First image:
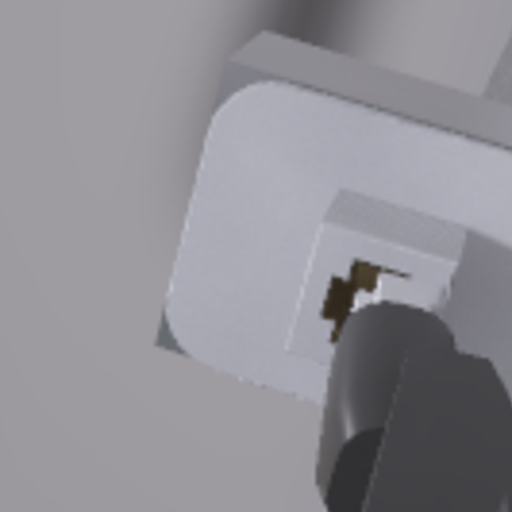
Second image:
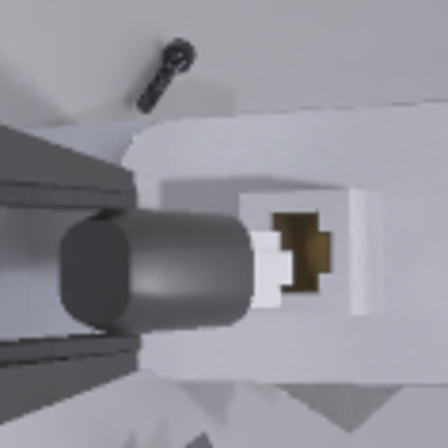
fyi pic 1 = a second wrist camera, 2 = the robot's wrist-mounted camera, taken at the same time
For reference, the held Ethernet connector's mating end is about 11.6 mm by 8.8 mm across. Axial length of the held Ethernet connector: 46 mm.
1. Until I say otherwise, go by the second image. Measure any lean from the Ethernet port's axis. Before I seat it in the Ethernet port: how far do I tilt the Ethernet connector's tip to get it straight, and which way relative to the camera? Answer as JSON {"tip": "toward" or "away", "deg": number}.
{"tip": "away", "deg": 6}
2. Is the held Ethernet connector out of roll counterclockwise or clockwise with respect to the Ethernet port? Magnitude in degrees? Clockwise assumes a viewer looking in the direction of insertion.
0°
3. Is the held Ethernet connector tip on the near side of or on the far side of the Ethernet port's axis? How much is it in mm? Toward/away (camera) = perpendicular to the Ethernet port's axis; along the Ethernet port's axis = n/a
3.5 mm to the far side
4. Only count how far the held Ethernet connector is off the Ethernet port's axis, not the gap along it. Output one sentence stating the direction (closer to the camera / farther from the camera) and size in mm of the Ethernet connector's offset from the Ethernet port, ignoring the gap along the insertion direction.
The Ethernet connector is 3.5 mm farther from the camera.
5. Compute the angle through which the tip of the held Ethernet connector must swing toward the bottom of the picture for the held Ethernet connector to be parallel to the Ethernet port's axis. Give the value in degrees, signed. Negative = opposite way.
0
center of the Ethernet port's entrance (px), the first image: (369, 309)
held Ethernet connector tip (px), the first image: (393, 316)
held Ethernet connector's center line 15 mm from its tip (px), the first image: (391, 363)
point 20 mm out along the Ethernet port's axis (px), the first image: (347, 366)
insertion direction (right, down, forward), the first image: [0.11, -0.18, 0.98]
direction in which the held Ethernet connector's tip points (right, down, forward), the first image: [0.00, -0.22, 0.98]
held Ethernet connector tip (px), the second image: (261, 269)
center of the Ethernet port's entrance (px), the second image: (295, 253)
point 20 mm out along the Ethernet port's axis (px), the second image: (247, 253)
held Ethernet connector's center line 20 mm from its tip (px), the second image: (196, 270)
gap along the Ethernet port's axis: 5.8 mm
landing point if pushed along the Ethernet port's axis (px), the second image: (275, 269)
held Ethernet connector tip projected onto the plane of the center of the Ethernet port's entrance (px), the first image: (398, 301)
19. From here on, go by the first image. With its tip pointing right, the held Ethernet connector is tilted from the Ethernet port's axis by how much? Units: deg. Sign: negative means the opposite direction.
-6
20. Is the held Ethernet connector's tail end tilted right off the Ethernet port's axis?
yes
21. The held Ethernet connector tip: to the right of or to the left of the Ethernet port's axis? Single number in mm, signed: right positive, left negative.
+3.3
